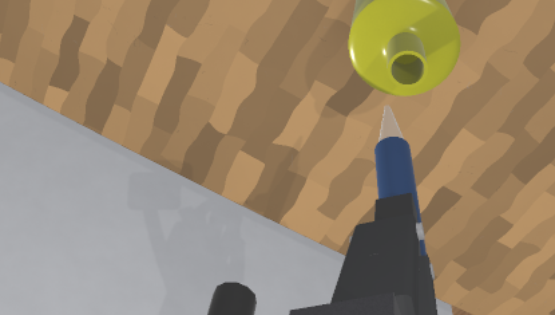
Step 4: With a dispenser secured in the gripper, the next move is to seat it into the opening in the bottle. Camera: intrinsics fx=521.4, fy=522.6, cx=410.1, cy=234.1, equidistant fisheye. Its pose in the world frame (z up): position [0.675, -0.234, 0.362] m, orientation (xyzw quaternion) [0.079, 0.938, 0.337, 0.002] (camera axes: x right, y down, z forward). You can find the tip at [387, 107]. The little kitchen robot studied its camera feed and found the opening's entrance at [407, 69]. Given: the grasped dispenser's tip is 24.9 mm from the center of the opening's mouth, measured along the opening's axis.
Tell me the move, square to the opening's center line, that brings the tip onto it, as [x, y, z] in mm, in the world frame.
[-11.4, -6.5, 0.0]
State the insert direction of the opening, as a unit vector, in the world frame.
[0.00, 0.00, -1.00]
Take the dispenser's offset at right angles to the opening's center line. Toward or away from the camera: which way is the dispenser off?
Away from the camera
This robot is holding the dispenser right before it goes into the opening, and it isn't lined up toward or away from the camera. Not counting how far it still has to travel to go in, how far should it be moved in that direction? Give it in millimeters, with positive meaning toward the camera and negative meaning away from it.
+8 mm
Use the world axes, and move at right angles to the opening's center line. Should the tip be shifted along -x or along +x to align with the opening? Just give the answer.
-x
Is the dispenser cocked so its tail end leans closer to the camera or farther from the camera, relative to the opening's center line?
farther
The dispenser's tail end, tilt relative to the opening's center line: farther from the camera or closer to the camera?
farther
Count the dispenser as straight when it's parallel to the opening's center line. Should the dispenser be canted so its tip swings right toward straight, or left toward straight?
Right
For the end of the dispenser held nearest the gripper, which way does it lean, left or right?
right
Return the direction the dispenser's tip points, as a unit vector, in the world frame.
[0.02, -0.19, -0.98]
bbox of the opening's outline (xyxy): [391, 54, 424, 84]
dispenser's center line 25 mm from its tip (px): [391, 142]
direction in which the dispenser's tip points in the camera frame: [-0.10, -0.76, 0.64]
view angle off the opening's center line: 21°
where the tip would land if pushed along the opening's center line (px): [386, 85]
